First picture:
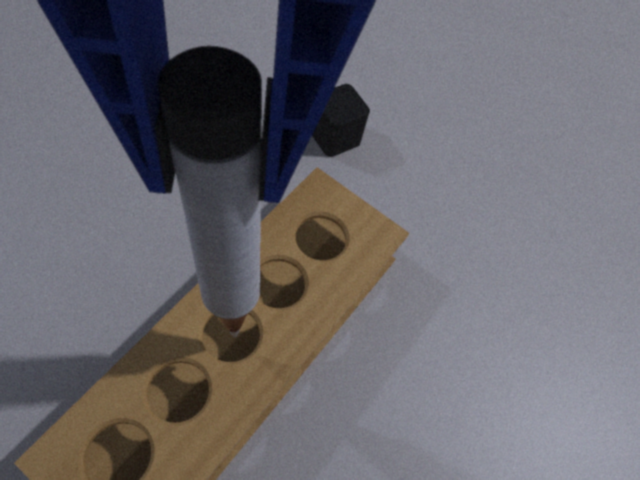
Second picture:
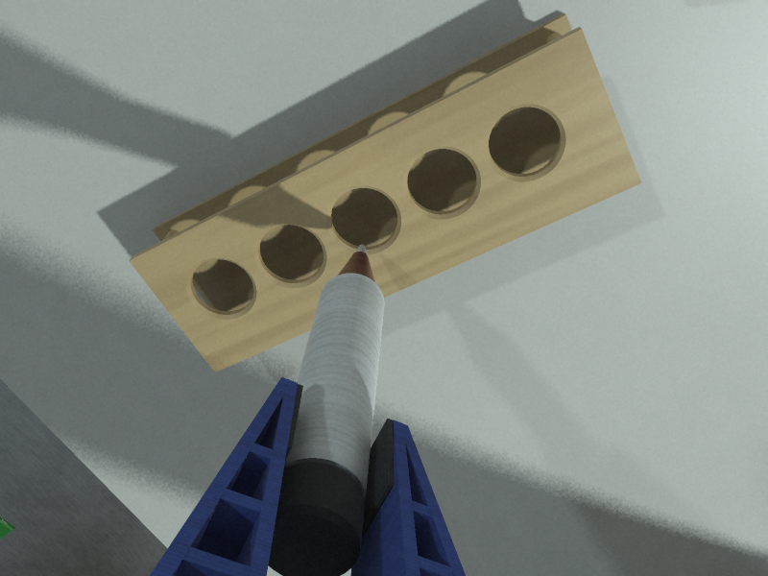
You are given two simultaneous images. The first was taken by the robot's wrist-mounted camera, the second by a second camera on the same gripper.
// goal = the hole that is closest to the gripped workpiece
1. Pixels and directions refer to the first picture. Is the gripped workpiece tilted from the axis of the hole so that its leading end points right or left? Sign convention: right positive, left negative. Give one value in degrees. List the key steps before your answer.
Leading end at [234, 334]
50 mm back along its center line: [228, 265]
If it were straight, that would be at [231, 271]
The difference has a component of 3.0 px left
At about 3.97 px/mm, that's 3.0 / 3.97 = 0.8 mm
Its back end leans asin(0.8 / 50) = 1° that way, so its leading end points right
Answer: 1
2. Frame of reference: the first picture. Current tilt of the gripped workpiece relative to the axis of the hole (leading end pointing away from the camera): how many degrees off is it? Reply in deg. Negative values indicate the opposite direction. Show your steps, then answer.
If it were straight, the gripped workpiece would be seen about 19° from end-on
It's seen about 20° from end-on
Its back end leans 20 - 19 = 1° away from the camera, so its leading end points towards the camera
Answer: -1
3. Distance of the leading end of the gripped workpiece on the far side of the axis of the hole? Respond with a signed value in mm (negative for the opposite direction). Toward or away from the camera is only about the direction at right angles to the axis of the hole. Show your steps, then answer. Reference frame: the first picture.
The first picture: leading end at [234, 334], hole at [231, 332]
The second picture: leading end at [362, 246], hole at [363, 221]
Let g be the gap along the axis, d the offset away from the first picture's camera, and s the offset to the right in the first picture
s ≈ 1.2 mm
In the first picture it looks -0.7 mm out along the axis: 0.32 g + 0.95 d - 0.01 s = -0.7
In the second picture it looks 7.5 mm out along the axis: 0.41 g - 0.91 d + 0.12 s = 7.5
Solving: g = 9.3 mm, d = -3.9 mm
Answer: -3.9
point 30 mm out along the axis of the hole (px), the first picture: [228, 300]
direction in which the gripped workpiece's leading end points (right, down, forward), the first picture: [-0.10, 0.50, 0.86]
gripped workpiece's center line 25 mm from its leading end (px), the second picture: [355, 285]
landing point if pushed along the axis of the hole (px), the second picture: [364, 233]
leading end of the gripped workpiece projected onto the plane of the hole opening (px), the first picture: [235, 343]
